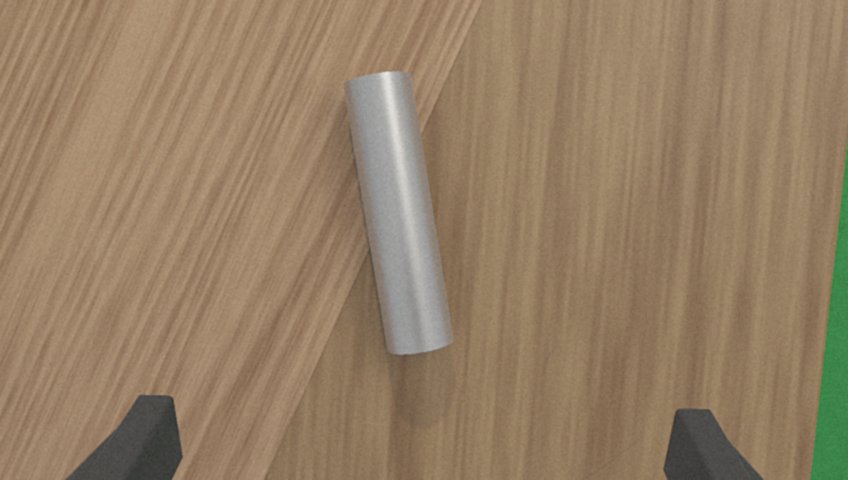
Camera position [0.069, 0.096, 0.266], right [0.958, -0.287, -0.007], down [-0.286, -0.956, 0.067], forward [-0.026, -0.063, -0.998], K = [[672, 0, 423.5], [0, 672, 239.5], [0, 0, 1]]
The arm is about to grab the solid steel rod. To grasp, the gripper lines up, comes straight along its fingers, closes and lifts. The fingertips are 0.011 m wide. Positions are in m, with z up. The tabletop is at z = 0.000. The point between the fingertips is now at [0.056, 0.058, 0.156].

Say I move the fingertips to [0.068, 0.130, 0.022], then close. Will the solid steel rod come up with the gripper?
No.

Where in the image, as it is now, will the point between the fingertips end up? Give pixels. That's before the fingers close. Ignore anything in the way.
[399, 102]

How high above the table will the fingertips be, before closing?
0.022 m
